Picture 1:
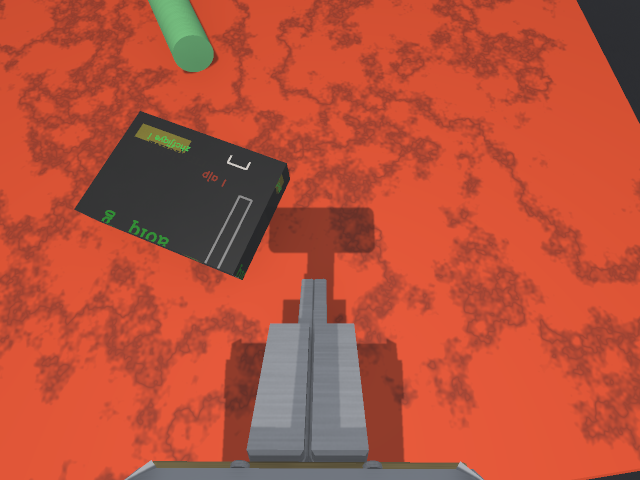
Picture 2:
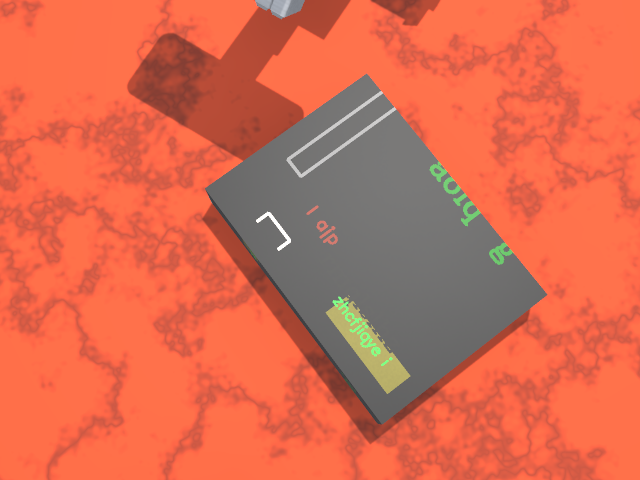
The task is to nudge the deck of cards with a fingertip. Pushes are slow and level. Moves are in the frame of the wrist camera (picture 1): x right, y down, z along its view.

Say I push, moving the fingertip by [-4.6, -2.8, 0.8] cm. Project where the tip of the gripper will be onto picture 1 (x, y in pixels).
[232, 237]

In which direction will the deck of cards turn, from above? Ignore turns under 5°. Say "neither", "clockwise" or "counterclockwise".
neither
